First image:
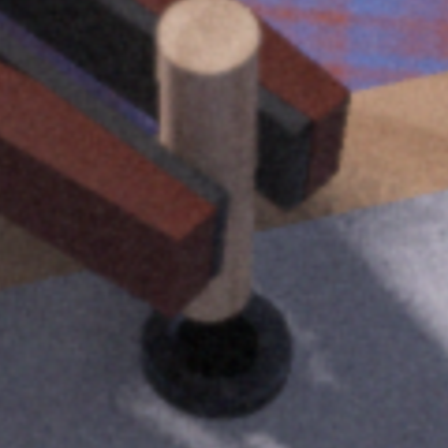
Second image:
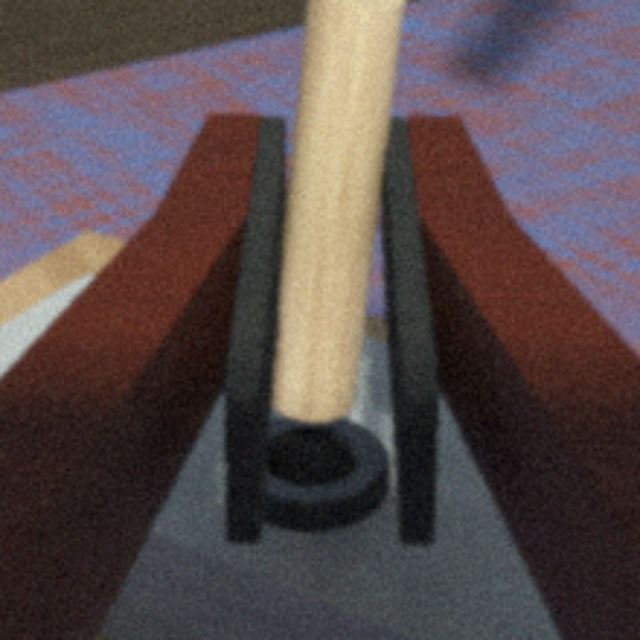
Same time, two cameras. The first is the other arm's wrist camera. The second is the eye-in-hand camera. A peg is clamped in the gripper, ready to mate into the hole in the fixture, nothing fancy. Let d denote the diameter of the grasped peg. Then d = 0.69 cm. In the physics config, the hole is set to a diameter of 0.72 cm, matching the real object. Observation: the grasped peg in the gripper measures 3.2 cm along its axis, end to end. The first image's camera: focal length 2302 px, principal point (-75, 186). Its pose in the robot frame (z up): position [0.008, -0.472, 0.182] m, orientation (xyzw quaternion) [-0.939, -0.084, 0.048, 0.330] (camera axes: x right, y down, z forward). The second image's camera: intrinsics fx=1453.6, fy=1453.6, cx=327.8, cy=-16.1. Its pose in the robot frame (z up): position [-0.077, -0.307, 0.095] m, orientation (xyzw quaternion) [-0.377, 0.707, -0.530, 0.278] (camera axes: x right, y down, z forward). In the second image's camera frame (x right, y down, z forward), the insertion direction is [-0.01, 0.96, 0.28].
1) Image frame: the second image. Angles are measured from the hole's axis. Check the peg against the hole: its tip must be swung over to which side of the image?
Right

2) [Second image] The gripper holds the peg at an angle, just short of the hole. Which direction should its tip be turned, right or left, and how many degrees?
Right, 6 degrees

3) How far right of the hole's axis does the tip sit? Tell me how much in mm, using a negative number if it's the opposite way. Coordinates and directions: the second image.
0.0

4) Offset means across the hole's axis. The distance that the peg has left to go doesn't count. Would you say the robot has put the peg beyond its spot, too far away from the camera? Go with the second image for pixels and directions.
No

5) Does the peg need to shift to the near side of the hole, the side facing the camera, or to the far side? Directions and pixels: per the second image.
far

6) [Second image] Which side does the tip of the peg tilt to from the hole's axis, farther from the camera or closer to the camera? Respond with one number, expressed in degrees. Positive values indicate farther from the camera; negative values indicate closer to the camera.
0
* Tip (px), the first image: (208, 284)
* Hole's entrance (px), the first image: (217, 339)
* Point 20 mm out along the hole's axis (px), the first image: (234, 186)
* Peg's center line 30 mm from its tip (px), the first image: (208, 54)
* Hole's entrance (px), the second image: (310, 455)
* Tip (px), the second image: (310, 396)
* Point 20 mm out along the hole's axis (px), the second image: (311, 224)
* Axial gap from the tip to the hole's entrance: 6.3 mm
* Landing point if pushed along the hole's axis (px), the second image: (310, 466)
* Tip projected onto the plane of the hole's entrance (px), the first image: (203, 329)

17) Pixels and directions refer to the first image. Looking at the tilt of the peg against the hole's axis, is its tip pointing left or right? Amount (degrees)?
Right, 3°

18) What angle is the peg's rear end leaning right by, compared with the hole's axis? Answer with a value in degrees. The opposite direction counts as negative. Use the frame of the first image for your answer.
-3
